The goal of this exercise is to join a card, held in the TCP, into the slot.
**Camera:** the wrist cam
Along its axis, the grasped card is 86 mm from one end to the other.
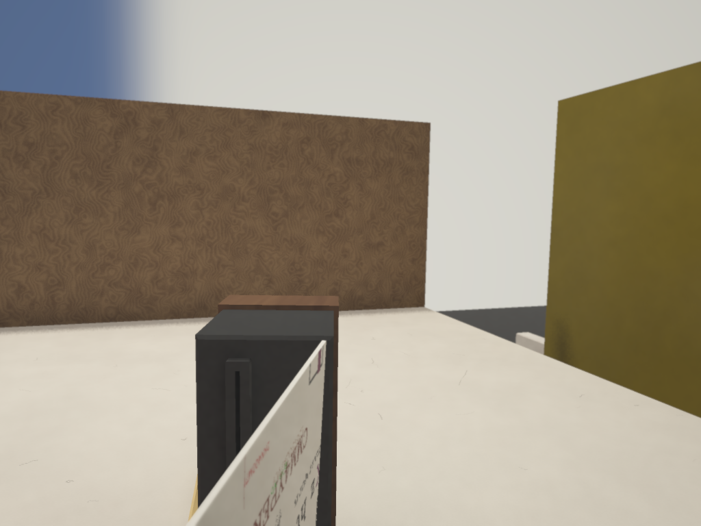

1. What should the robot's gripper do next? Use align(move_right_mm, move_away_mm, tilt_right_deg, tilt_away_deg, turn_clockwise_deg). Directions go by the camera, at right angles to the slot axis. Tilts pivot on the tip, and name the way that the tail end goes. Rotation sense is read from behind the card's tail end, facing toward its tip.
align(-18.4, 19.1, 11, -6, -3)
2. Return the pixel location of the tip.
(318, 453)
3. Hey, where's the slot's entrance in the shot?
(238, 469)
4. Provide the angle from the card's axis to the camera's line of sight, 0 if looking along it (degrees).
33 degrees
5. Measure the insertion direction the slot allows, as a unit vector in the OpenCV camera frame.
[-0.03, -0.11, 0.99]
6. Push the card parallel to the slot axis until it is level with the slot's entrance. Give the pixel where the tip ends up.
(320, 416)
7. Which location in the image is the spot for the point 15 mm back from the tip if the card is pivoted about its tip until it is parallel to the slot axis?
(316, 488)
